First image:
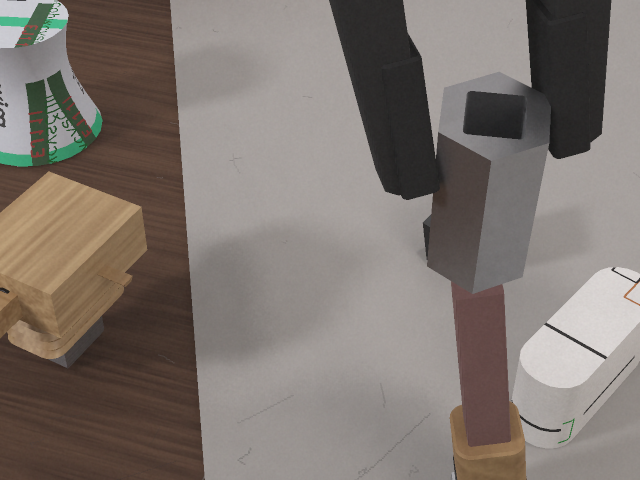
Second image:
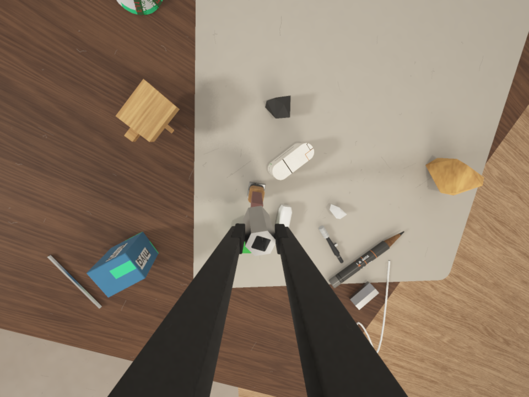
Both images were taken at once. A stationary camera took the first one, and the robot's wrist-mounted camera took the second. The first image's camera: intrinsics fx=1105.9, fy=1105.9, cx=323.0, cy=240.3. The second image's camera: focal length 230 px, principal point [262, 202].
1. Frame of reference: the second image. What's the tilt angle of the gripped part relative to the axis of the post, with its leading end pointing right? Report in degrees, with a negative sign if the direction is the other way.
-4

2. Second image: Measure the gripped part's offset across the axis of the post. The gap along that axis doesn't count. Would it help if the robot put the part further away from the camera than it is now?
No

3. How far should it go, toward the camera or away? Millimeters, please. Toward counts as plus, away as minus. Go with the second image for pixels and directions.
+3 mm

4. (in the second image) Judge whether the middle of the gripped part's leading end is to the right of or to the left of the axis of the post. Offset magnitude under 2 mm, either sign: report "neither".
neither

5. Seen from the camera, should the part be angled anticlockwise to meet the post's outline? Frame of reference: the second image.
Yes

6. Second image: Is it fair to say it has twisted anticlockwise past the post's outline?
No

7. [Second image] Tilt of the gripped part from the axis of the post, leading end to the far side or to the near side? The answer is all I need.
near side

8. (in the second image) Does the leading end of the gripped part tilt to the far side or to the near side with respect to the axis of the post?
near side
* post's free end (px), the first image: [476, 279]
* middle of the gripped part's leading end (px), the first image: [476, 251]
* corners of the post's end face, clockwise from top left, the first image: [449, 266], [496, 260], [504, 293], [455, 300]
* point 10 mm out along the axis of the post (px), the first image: [473, 242]
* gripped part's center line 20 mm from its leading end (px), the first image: [486, 180]
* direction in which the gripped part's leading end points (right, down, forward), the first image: [0.02, 0.62, 0.79]
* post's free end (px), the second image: [256, 209]
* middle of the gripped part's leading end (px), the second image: [256, 216]
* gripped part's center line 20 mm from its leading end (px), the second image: [258, 230]
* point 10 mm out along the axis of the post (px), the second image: [256, 212]
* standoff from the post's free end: 11 mm
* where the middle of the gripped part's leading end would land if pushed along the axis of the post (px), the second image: [256, 212]
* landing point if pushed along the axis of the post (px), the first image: [479, 290]

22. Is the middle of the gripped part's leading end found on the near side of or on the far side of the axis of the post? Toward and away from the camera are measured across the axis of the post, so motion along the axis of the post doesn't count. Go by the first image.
near side

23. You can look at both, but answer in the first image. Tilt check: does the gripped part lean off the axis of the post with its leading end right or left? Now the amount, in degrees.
7° left

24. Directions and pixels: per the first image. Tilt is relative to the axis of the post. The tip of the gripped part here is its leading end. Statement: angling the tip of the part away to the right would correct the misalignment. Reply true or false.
true
